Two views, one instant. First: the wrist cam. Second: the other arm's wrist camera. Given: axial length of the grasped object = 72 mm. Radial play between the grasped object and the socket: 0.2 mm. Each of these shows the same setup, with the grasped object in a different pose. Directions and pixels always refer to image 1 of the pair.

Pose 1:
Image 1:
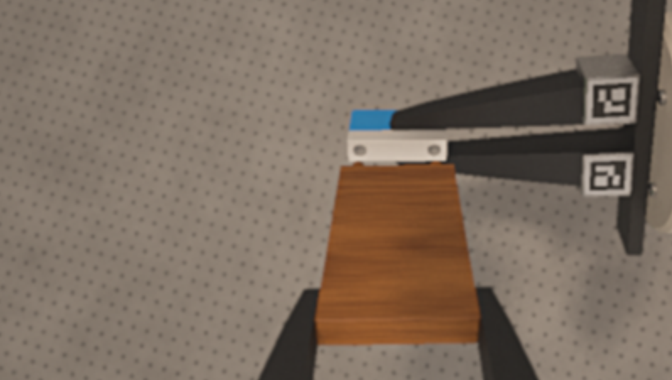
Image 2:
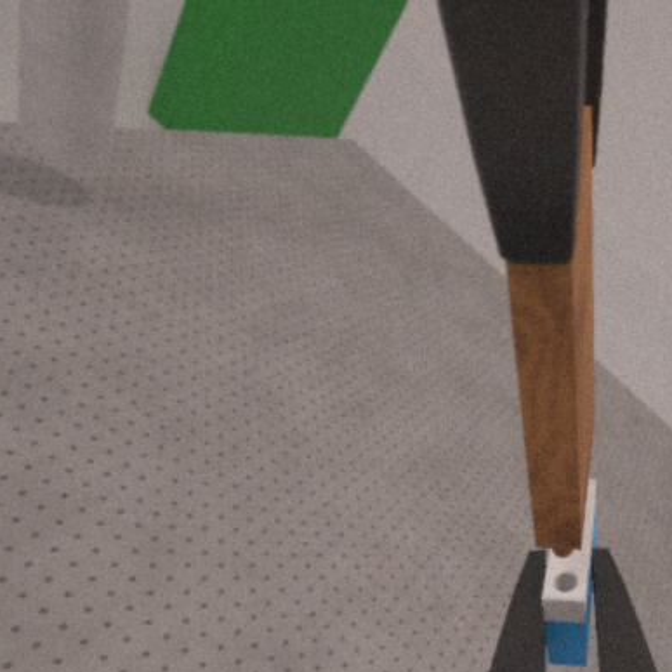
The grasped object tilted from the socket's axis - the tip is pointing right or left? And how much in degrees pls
0°
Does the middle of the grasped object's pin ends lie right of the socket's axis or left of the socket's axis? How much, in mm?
0.0 mm
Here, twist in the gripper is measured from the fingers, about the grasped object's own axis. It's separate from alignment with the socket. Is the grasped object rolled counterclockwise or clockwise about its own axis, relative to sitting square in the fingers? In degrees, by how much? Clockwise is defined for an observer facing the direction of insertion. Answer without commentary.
0°
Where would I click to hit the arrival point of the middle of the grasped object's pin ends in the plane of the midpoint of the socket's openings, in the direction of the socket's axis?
[397, 151]
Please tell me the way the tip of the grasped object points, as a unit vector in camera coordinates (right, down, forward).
[-0.03, -0.48, 0.88]

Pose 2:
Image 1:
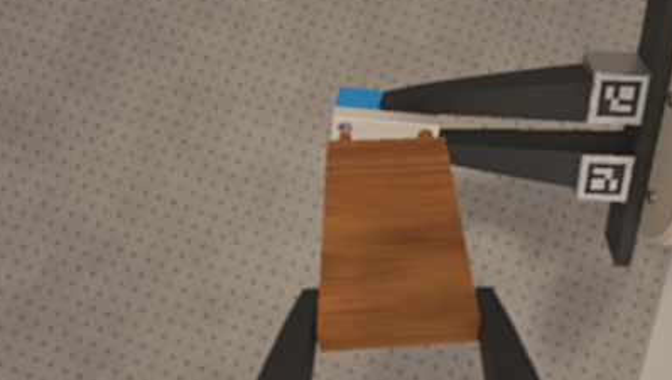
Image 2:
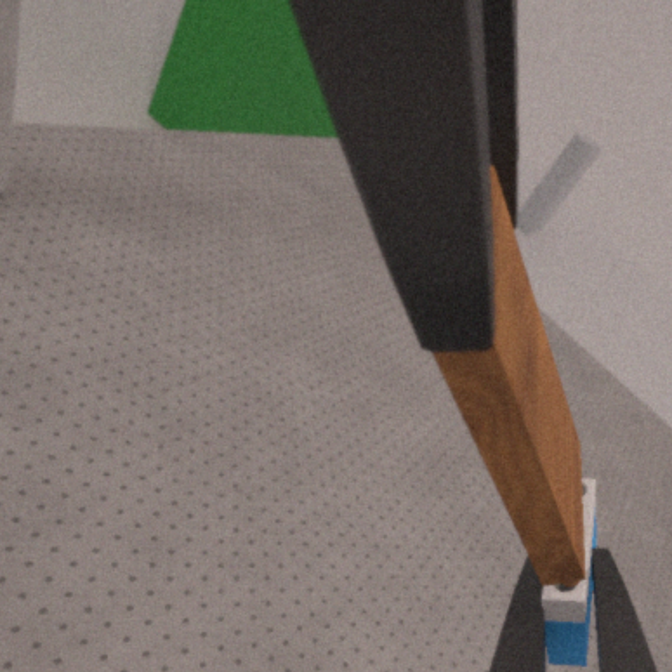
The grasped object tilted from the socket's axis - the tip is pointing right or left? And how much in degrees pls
4° left
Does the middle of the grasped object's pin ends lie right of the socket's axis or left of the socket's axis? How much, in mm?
0.0 mm
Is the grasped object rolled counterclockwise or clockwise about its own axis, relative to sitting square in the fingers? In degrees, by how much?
0°
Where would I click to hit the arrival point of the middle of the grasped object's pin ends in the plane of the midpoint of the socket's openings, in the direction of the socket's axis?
[385, 132]
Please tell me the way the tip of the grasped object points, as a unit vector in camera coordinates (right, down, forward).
[-0.08, -0.64, 0.76]

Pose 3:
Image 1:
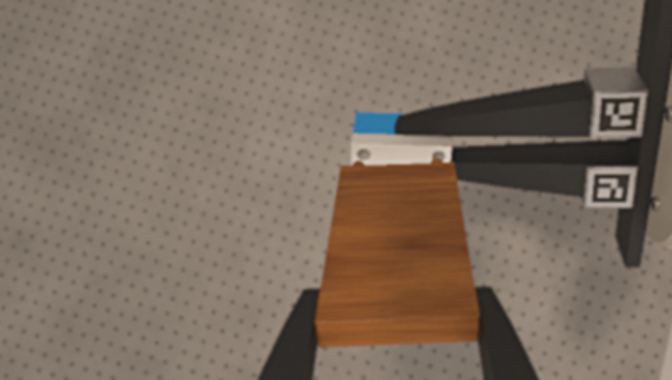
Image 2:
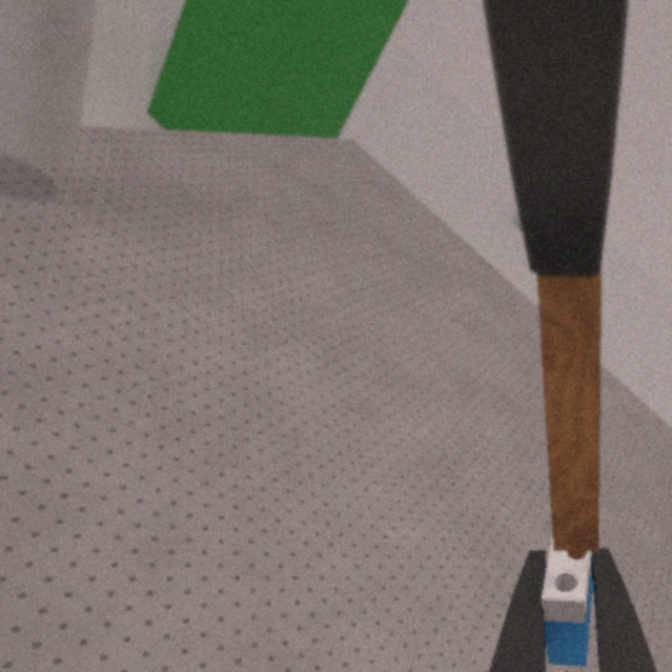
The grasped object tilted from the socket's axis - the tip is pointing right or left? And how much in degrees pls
0°
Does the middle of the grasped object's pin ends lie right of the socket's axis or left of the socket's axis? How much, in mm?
1.2 mm left
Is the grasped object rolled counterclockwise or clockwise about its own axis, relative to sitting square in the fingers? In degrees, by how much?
2° counterclockwise
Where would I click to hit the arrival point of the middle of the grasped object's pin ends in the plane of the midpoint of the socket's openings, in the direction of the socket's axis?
[397, 152]
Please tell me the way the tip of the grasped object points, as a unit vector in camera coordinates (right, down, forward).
[-0.03, -0.49, 0.87]
